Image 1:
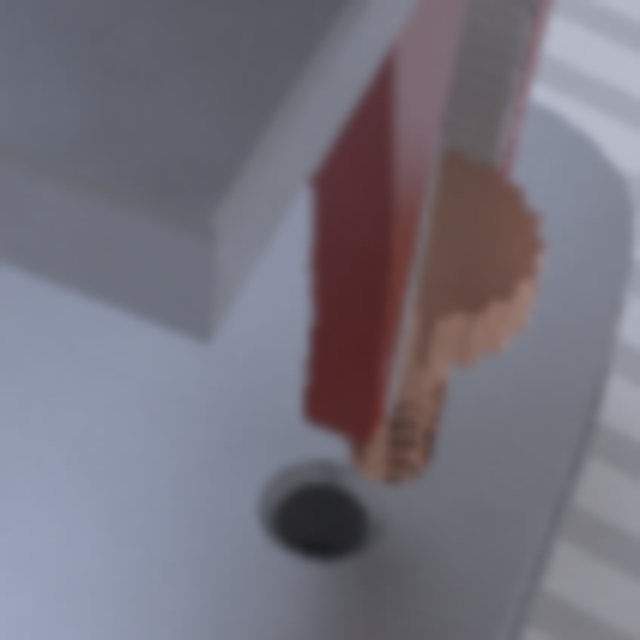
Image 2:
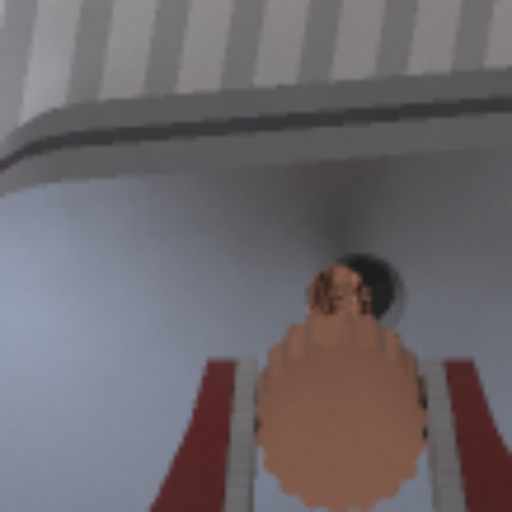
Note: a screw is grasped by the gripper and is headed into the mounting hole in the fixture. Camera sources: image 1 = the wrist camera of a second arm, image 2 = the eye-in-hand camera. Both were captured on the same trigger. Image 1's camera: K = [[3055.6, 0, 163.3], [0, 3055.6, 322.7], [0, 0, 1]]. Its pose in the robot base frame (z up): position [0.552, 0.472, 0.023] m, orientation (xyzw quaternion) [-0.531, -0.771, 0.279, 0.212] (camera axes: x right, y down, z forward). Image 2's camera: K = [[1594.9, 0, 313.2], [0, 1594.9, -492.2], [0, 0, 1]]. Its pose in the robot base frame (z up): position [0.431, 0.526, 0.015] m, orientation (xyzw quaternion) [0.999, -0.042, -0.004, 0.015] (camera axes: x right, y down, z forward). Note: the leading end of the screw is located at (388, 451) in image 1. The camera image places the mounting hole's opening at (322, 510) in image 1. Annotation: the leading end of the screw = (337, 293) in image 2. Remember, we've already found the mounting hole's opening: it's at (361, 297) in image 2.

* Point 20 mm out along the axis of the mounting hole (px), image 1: (344, 318)
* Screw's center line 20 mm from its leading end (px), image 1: (424, 256)
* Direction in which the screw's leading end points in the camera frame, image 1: [-0.05, 0.64, 0.77]
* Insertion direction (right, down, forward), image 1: [-0.03, 0.65, 0.76]
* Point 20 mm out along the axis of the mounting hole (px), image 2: (366, 417)
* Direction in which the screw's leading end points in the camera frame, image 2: [0.00, 0.00, 1.00]
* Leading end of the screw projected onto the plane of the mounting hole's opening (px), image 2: (337, 264)
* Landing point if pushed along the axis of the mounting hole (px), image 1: (381, 503)

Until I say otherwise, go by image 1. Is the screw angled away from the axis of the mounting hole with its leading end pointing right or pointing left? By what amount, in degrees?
Left, 2 deg

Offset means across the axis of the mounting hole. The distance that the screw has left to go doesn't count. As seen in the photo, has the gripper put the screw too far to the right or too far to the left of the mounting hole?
It has put it too far to the right.

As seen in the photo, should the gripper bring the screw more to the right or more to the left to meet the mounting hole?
It should bring it more to the left.

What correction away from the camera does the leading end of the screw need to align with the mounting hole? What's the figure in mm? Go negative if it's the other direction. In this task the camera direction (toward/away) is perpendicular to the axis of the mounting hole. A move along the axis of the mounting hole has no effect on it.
-1
